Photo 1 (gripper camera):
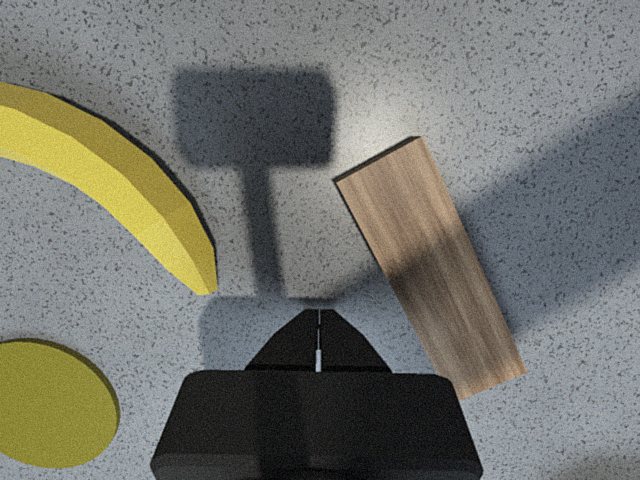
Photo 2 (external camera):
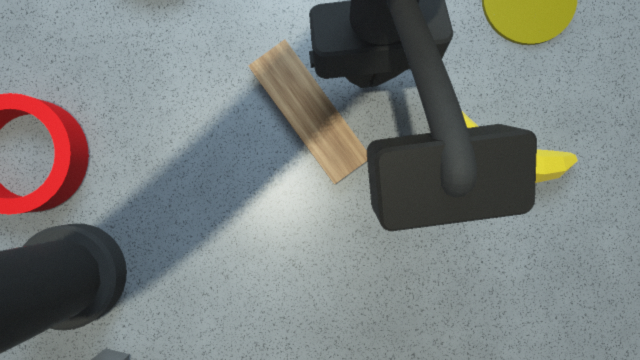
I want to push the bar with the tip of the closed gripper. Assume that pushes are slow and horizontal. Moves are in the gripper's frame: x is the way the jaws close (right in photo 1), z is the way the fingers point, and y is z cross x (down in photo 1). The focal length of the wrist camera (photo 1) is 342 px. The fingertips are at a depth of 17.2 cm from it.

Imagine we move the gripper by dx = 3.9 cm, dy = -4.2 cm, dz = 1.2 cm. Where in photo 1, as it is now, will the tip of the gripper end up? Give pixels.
[403, 230]

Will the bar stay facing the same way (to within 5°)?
No
